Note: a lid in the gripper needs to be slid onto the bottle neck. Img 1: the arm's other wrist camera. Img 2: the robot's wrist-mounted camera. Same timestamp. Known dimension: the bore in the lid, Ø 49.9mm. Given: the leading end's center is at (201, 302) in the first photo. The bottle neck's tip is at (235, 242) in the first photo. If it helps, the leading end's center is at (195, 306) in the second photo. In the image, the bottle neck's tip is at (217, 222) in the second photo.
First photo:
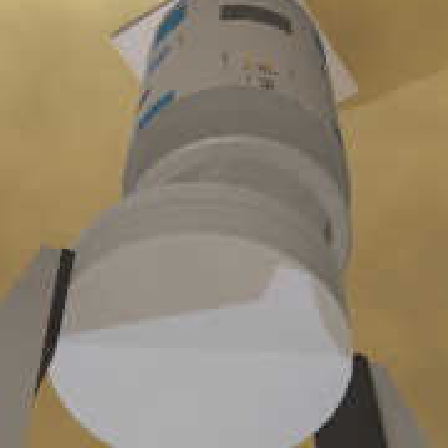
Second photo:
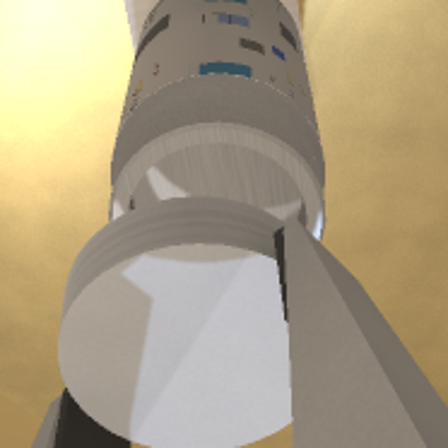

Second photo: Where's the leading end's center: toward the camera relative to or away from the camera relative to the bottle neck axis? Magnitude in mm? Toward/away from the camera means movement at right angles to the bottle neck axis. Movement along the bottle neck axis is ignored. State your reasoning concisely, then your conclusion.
The second photo: leading end at (195, 306), bottle neck at (217, 222)
The first photo: leading end at (201, 302), bottle neck at (235, 242)
Let g be the gap along the axis, d the offset away from the second photo's camera, and s the offset to the right in the second photo
s ≈ -4.0 mm
In the second photo it looks 16.9 mm out along the axis: 0.53 g + 0.85 d + 0.02 s = 16.9
In the first photo it looks -6.3 mm across the axis (right is positive): -0.93 d + 0.37 s = -6.3
Solving: g = 23.7 mm, d = 5.2 mm
Answer: Away, 5.2 mm

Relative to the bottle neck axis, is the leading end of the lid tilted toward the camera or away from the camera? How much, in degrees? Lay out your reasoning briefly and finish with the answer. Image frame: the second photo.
Leading end at (195, 306)
10 mm back along its center line: (196, 338)
If it were straight, that would be at (193, 337)
The difference has a component of 1.1 px away from the camera
At about 4.03 px/mm, that's 1.1 / 4.03 = 0.3 mm
Its back end leans asin(0.3 / 10) = 2° that way, so its leading end points toward the camera
Answer: Toward, 2°

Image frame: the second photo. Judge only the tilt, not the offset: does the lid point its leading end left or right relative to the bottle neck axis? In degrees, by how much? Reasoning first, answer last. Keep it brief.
Leading end at (195, 306)
10 mm back along its center line: (196, 338)
If it were straight, that would be at (193, 337)
The difference has a component of 3.1 px right
At about 5.21 px/mm, that's 3.1 / 5.21 = 0.6 mm
Its back end leans asin(0.6 / 10) = 3° that way, so its leading end points left
Answer: Left, 3°

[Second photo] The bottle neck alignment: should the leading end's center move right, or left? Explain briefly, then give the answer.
Leading end at (195, 306), bottle neck at (217, 222)
Gap along the axis ≈ 23.8 mm
Pushed straight on, it lands at (198, 241)
Its miss has a component of 18.3 px left
Scale that way ≈ 4.54 px/mm
Offset = 18.3 / 4.54 = 4.0 mm
Answer: Right
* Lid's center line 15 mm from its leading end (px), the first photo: (198, 357)
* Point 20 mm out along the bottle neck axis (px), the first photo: (235, 298)
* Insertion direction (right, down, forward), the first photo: [0.03, -0.44, 0.90]
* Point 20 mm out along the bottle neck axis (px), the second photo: (216, 275)
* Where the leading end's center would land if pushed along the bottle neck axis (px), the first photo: (205, 235)

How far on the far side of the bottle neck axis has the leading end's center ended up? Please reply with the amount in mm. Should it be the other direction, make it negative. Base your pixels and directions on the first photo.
-1.6
